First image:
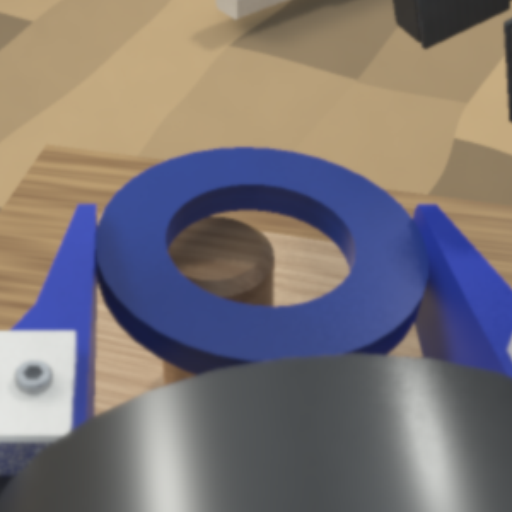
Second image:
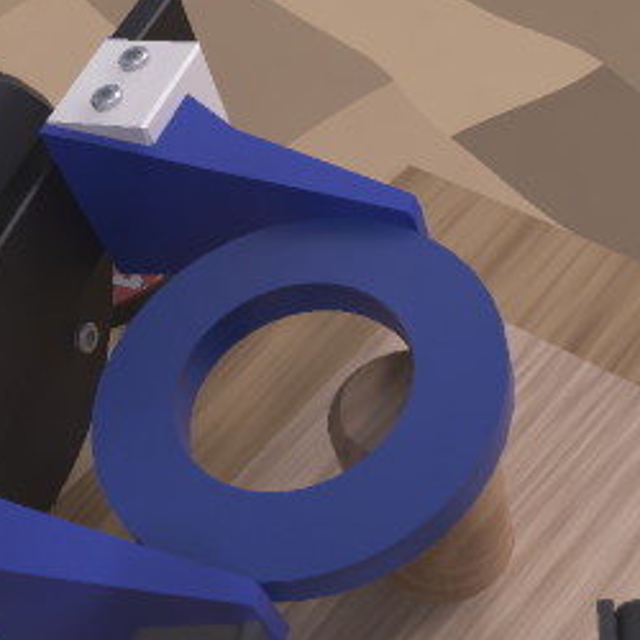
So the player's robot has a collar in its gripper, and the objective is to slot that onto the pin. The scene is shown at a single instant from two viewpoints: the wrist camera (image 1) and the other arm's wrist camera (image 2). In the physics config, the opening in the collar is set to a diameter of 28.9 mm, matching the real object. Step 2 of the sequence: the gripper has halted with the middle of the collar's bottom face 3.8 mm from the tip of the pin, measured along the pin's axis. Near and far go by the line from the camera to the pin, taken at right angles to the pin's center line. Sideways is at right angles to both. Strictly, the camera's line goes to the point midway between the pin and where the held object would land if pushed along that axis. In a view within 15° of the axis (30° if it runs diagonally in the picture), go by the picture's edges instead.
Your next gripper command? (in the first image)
Swing the collar's upper end 4.9° to the left, pivoting on its bottom. Shift the collar 7 mm to the left and 10 mm away from the viewer. Then slide it straight on.
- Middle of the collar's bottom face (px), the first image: (256, 267)
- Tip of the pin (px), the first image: (212, 247)
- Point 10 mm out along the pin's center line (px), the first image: (211, 199)
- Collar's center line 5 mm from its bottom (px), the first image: (259, 243)
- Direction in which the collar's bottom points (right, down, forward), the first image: [0.00, 0.76, 0.64]
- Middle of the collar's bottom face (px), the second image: (303, 407)
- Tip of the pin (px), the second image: (406, 401)
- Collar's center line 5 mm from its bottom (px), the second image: (292, 383)
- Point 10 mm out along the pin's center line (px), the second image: (391, 347)
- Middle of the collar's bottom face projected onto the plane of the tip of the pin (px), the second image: (311, 427)
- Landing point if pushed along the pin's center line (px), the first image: (256, 285)
